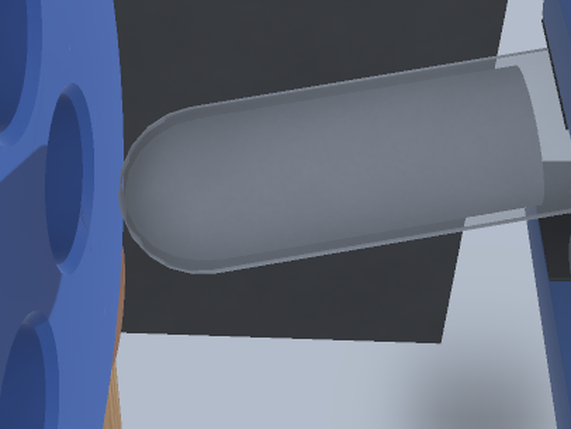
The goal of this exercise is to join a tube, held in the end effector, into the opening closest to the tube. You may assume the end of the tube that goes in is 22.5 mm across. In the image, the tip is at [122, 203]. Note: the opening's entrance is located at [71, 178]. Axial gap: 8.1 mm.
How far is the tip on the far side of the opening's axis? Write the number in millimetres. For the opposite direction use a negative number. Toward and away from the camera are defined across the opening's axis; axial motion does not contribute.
-5

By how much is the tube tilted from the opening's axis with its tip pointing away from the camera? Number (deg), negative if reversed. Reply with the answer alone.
-1

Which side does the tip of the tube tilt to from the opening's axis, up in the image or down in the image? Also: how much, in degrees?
10° down

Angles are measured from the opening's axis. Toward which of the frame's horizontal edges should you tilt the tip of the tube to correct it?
Toward the top edge

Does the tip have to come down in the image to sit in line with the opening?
no

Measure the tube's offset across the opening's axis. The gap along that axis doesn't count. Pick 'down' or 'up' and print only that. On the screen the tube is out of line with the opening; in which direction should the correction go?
up

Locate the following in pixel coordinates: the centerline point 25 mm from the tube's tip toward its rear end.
[306, 172]

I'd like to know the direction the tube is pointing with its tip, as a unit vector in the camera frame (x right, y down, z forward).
[-0.99, 0.16, -0.03]

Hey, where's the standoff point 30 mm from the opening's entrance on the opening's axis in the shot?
[288, 178]

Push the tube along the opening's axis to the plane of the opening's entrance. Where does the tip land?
[61, 203]

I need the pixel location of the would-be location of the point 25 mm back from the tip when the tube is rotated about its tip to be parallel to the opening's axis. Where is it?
[308, 203]
